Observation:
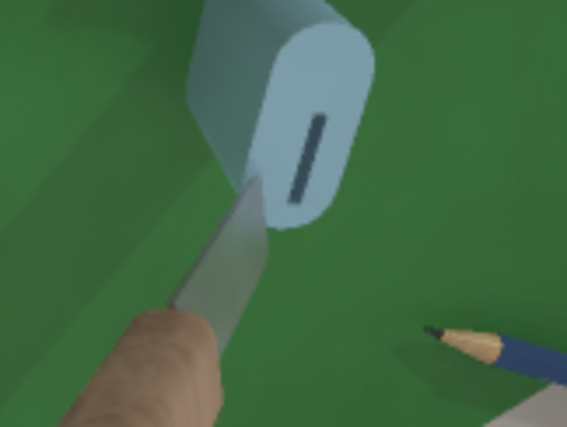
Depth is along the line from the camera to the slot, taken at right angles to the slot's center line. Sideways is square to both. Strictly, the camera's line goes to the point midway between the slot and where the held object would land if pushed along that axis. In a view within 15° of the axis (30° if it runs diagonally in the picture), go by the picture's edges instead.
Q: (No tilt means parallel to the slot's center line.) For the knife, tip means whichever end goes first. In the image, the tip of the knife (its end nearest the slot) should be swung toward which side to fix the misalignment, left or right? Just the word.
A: left
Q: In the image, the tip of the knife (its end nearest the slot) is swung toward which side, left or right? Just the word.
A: right
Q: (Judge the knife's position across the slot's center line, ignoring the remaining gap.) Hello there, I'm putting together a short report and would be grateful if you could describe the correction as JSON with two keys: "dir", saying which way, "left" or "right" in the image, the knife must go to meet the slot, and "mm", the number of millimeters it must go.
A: {"dir": "right", "mm": 14}
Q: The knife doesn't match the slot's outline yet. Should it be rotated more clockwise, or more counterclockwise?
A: It should be rotated more clockwise.
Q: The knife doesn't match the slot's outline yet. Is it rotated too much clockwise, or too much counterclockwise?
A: It's rotated too much counterclockwise.
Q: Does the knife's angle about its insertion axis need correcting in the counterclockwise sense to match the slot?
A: No.
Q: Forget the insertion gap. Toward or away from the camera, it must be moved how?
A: Toward the camera
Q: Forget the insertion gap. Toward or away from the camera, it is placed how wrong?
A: Too far away from the camera
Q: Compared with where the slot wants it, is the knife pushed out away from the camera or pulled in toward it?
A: Pushed out
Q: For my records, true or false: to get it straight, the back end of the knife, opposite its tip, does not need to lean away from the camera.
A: False
